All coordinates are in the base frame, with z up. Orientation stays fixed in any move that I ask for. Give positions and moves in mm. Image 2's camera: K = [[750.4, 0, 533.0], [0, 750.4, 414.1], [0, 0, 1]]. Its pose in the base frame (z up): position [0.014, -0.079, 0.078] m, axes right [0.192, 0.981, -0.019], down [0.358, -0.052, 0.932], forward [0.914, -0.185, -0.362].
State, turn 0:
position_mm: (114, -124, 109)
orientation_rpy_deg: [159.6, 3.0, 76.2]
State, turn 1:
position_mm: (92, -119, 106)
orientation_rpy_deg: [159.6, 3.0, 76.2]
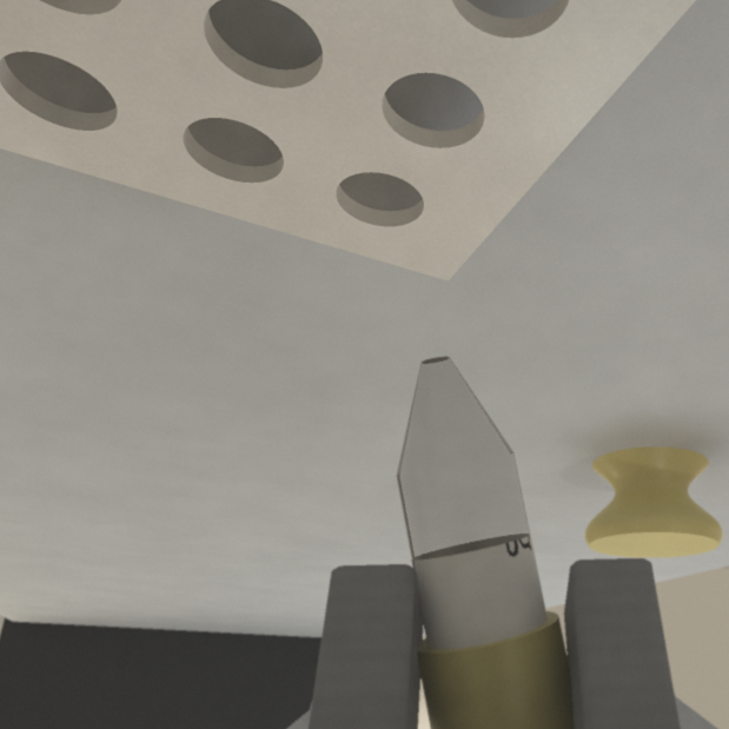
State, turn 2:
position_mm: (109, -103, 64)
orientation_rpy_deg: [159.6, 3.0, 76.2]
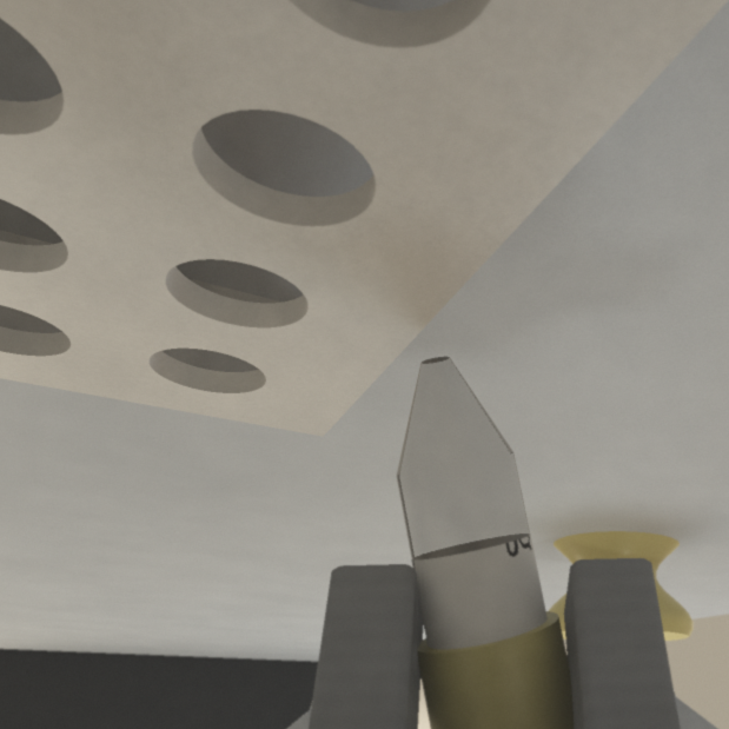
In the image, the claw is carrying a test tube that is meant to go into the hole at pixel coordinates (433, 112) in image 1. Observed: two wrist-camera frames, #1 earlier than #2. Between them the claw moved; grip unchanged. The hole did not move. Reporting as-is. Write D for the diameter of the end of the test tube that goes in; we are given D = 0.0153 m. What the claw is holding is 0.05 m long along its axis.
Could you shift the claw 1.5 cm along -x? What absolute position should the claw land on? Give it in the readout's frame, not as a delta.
(94, -103, 64)
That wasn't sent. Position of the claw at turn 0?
(114, -124, 109)
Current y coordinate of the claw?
-103 mm
